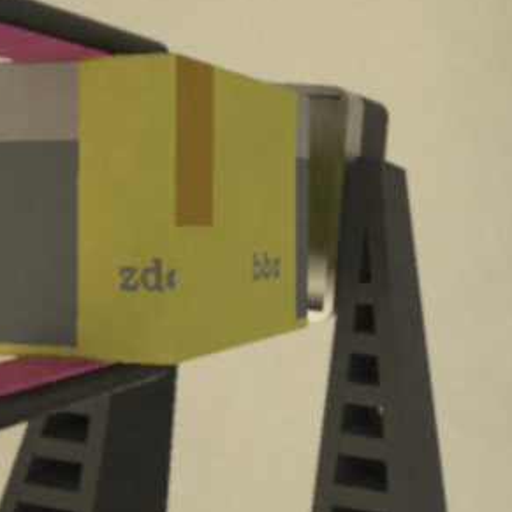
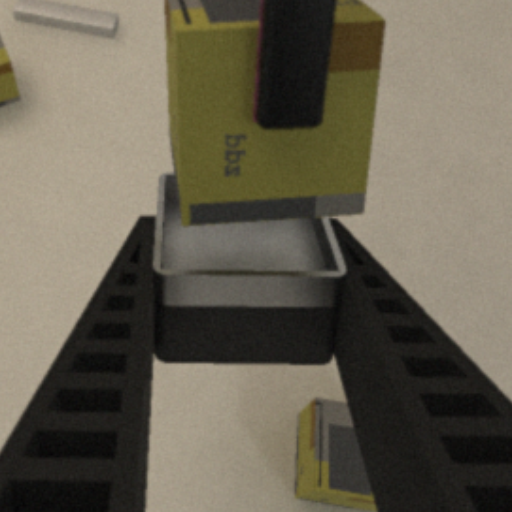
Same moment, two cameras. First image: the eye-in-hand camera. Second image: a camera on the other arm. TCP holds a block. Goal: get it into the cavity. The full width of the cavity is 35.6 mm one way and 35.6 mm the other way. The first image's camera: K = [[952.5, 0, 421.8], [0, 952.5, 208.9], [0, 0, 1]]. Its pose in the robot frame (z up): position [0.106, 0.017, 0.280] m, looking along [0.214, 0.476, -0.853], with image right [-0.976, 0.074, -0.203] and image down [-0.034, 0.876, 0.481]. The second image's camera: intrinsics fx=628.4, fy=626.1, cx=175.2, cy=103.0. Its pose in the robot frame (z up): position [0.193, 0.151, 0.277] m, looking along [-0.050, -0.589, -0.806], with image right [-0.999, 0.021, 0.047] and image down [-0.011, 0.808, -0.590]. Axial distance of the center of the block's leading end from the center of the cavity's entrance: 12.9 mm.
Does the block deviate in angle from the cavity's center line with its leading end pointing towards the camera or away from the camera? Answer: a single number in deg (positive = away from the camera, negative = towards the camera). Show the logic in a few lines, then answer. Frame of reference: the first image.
If it were straight, the block would be seen about 27° from end-on
It's seen about 29° from end-on
Its rear end leans 29 - 27 = 2° away from the camera, so its leading end points towards the camera
=> -2
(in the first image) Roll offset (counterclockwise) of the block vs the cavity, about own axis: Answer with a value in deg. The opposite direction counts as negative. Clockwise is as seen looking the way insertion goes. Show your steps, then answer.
Across its leading end, its midline runs from [205, 319] to [206, 103]
Matched to the cavity, that would run from [197, 318] to [214, 103]
So it's rolled about 5° counterclockwise
=> +5
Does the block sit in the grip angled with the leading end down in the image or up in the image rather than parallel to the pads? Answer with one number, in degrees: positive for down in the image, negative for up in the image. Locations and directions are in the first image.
+1
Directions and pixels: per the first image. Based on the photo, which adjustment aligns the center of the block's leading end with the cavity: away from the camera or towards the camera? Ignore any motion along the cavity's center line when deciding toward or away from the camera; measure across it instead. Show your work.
The first image: leading end at [205, 211], cavity at [231, 195]
The second image: leading end at [255, 174], cavity at [242, 217]
Let g be the gap along the axis, d the offset away from the first image's camera, and s the offset downward in the first image
s ≈ 2.6 mm
In the first image it looks 3.8 mm out along the axis: 0.42 g + 0.91 d - 0.02 s = 3.8
In the second image it looks 9.2 mm out along the axis: 0.82 g - 0.11 d - 0.57 s = 9.2
Solving: g = 12.8 mm, d = -1.7 mm
=> away
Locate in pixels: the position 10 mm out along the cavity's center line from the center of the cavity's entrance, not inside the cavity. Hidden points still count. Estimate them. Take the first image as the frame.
[203, 194]
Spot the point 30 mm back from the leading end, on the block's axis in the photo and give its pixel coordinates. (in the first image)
[86, 209]
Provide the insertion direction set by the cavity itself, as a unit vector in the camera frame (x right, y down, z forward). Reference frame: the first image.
[0.24, 0.00, 0.97]
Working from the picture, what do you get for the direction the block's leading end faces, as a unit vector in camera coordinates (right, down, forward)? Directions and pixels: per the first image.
[0.27, 0.01, 0.96]
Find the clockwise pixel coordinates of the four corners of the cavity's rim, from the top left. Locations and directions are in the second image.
[165, 175], [307, 176], [339, 271], [160, 269]
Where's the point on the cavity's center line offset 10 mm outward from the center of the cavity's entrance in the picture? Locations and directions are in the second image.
[244, 180]
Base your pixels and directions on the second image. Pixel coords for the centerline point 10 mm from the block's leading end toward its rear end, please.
[257, 133]
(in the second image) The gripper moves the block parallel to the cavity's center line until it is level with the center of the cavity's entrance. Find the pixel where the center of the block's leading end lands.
[252, 224]
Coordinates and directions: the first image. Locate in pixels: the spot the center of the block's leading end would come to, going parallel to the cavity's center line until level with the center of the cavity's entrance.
[241, 211]
